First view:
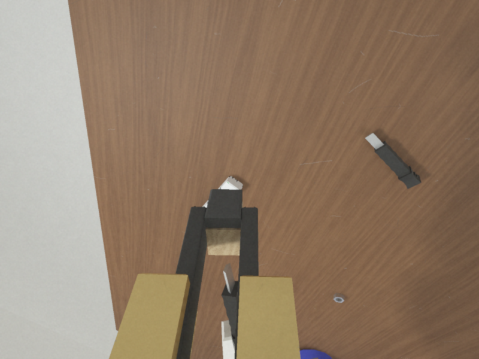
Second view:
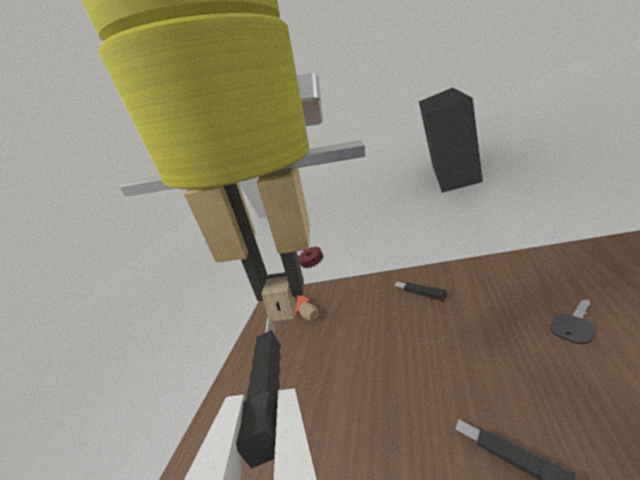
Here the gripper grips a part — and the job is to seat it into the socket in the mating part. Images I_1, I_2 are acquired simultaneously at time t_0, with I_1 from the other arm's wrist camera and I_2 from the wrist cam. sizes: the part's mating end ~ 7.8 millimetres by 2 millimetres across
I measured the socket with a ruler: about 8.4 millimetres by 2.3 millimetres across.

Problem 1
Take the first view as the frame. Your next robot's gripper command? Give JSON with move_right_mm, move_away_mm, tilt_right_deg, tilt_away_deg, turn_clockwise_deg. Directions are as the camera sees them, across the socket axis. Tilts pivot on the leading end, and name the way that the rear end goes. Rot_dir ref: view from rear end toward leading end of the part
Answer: {"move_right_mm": 1.2, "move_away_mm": 2.7, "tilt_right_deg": -8, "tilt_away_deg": 5, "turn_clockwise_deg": 13}
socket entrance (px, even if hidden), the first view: (226, 239)
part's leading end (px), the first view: (226, 267)
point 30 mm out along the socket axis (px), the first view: (229, 279)
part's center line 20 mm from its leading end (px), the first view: (232, 294)
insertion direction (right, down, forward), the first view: [-0.02, -0.85, -0.52]
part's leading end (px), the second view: (270, 322)
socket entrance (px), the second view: (278, 306)
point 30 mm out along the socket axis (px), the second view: (268, 343)
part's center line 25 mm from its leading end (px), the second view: (267, 355)
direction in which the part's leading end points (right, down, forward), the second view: [-0.13, -0.30, 0.95]
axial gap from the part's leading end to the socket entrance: 18 mm
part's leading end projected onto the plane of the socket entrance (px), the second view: (275, 303)
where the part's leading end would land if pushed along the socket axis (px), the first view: (224, 243)
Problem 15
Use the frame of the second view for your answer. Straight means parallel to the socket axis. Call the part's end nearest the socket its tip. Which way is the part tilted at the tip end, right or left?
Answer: Left
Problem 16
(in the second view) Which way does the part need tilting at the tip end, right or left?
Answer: Right
